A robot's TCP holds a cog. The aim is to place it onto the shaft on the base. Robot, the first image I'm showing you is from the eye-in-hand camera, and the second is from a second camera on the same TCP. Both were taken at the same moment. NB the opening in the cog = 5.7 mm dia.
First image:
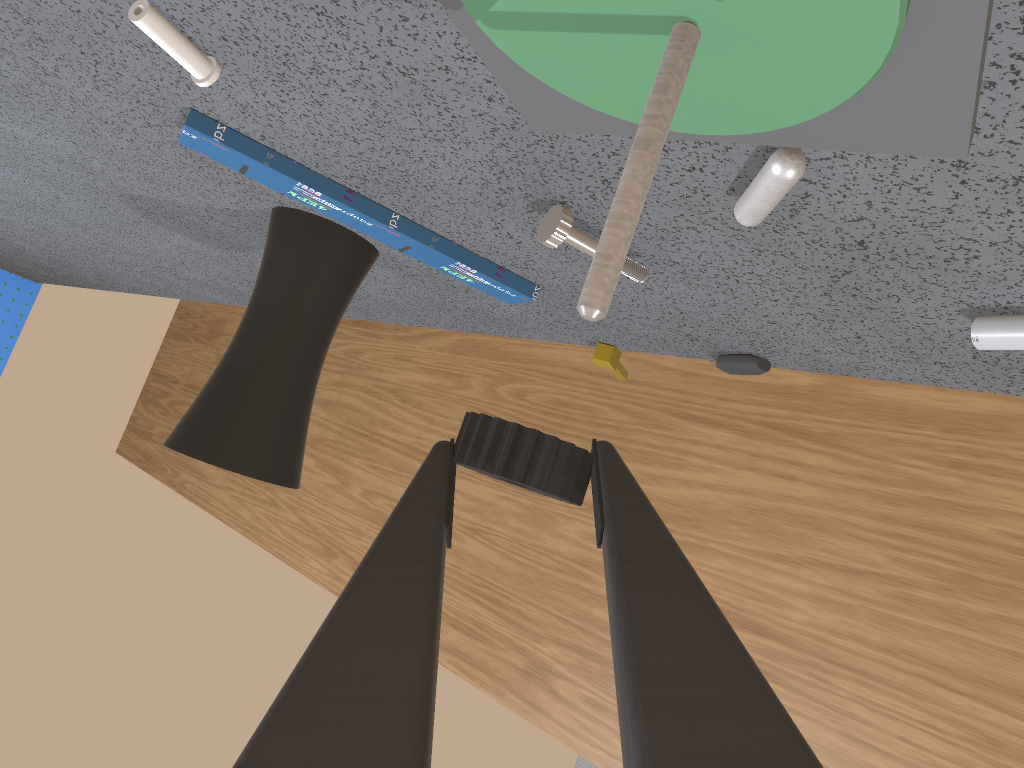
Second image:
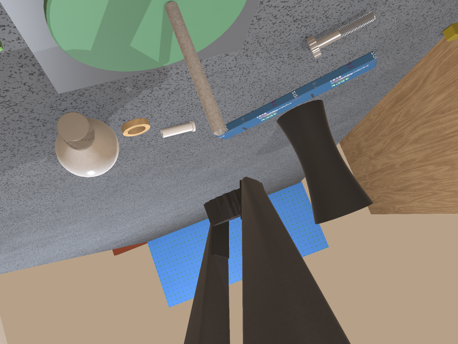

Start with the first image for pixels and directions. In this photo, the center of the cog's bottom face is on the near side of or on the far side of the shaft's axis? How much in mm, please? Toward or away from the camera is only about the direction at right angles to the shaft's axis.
3 mm to the near side
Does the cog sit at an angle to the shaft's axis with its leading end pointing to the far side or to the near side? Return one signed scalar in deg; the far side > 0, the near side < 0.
0
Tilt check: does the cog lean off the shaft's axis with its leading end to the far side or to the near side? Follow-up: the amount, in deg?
0°
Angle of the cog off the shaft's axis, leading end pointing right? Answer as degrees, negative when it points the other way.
0
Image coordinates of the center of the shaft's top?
x=588, y=318
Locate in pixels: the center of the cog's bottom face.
x=531, y=435
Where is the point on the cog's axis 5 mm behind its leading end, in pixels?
x=520, y=465
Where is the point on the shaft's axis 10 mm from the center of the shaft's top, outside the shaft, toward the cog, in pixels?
x=569, y=374
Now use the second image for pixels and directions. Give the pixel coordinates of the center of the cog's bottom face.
x=232, y=194
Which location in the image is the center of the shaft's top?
x=220, y=134
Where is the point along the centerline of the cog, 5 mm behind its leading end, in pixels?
x=237, y=207
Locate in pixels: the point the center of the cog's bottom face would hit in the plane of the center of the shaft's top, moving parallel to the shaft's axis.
x=211, y=138
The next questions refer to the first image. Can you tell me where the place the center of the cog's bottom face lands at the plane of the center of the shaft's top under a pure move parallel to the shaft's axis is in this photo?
x=574, y=309
